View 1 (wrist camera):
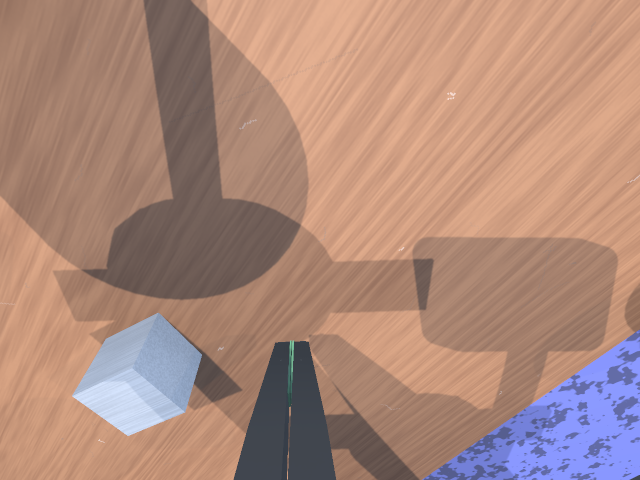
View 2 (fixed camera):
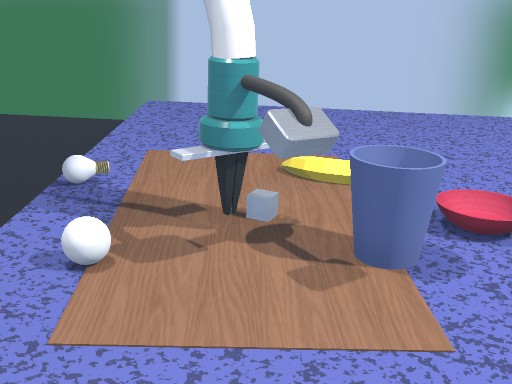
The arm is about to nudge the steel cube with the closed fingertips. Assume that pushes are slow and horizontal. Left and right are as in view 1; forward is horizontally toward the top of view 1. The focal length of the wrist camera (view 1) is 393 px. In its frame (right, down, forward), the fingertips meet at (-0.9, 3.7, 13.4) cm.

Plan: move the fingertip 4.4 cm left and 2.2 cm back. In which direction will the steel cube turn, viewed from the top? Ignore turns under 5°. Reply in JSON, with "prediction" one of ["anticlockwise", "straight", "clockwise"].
{"prediction": "clockwise"}

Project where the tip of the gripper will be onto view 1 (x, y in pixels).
(176, 393)

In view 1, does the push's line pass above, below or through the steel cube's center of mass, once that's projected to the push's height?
Below it

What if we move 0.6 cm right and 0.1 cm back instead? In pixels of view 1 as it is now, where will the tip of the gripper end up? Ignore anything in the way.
(310, 347)
